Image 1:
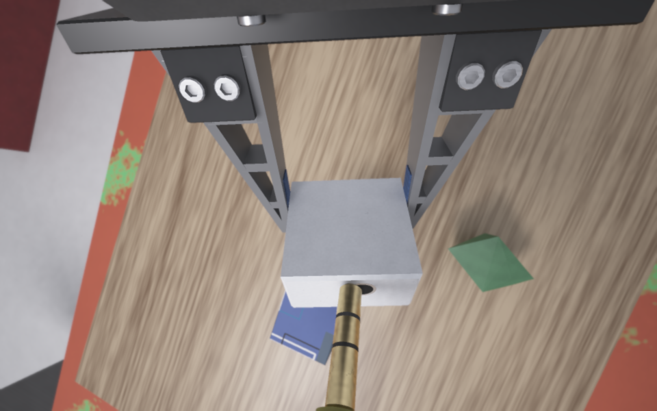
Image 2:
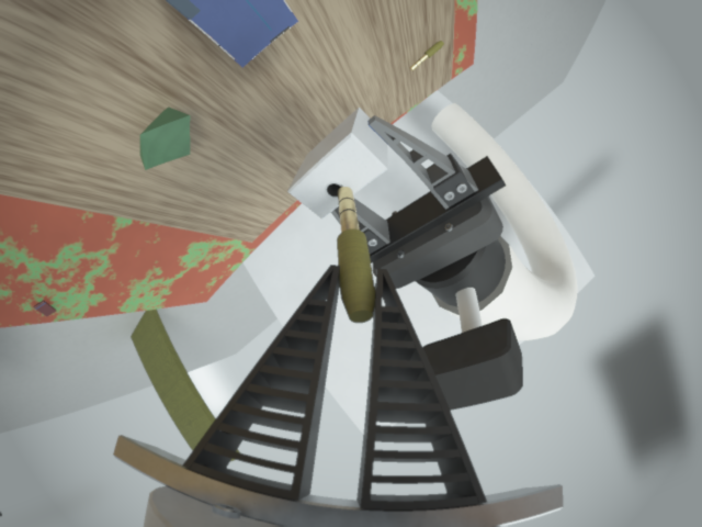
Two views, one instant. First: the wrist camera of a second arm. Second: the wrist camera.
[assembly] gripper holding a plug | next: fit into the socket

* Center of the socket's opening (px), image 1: (361, 289)
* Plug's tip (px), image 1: (350, 287)
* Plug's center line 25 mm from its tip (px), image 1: (341, 386)
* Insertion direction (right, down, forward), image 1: [0.00, -0.76, 0.65]
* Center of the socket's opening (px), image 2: (334, 190)
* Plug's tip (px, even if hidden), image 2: (345, 191)
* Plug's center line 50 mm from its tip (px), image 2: (357, 288)
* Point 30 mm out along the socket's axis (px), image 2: (321, 237)
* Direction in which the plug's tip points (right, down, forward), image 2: [-0.08, -0.73, 0.68]
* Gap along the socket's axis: 0.8 mm
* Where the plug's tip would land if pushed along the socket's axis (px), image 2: (345, 190)
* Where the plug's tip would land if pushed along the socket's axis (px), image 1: (350, 285)

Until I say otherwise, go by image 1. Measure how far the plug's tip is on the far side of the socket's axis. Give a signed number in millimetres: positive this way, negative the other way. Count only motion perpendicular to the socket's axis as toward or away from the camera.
-3.3

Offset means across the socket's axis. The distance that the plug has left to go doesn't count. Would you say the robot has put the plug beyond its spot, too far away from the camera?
No

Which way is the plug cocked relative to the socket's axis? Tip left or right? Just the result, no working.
Right

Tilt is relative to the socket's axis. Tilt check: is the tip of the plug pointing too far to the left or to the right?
right

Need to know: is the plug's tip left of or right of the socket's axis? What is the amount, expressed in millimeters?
Left, 3.0 mm

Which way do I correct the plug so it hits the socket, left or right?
right

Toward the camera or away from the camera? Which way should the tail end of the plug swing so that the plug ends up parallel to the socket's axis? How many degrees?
Away, 8°

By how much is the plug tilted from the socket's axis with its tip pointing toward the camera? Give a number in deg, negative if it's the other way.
-8

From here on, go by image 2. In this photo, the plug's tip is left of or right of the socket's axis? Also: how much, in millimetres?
Right, 4.4 mm

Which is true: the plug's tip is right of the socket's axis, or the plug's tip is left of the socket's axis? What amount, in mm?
Right, 4.4 mm
